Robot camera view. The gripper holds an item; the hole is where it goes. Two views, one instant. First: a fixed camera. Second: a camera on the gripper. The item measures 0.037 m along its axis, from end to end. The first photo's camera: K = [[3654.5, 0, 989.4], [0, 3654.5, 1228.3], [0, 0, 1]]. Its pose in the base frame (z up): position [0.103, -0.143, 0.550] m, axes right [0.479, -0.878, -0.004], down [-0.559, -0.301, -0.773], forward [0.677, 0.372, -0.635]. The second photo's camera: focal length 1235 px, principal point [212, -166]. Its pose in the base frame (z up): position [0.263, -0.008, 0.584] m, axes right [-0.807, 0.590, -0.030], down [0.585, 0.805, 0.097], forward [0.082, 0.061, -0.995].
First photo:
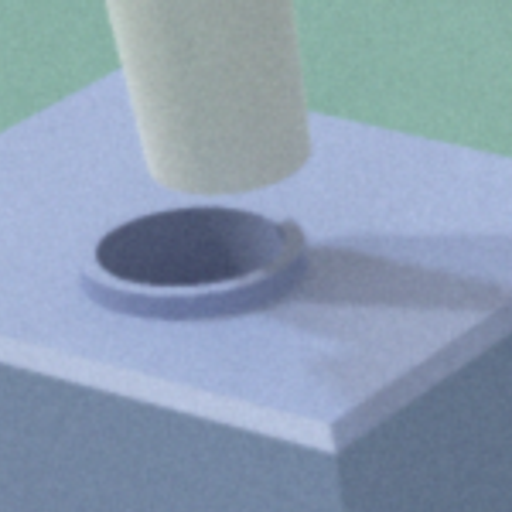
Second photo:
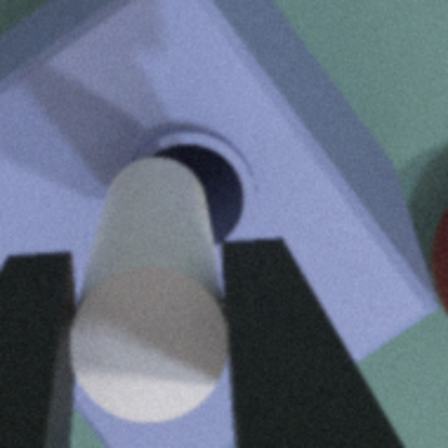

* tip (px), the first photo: [230, 155]
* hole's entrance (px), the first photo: [190, 246]
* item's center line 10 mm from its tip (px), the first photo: [205, 29]
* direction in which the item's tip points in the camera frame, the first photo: [0.03, 0.72, 0.69]
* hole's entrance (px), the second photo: [187, 198]
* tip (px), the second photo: [155, 207]
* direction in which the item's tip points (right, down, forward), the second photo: [-0.03, -0.04, 1.00]
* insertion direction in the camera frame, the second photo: [0.03, -0.10, 0.99]
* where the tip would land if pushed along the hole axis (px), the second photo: [159, 185]
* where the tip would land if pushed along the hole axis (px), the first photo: [243, 245]

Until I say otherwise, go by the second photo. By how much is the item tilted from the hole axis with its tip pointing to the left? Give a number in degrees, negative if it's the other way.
+3

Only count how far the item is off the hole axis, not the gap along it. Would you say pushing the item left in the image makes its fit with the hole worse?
Yes

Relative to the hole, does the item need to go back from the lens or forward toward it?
Back from the lens, 1.1 mm.

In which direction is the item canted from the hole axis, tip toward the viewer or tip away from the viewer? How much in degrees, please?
away, 4°

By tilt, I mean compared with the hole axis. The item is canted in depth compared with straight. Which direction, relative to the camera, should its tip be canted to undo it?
Toward the camera

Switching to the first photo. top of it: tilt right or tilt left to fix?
right
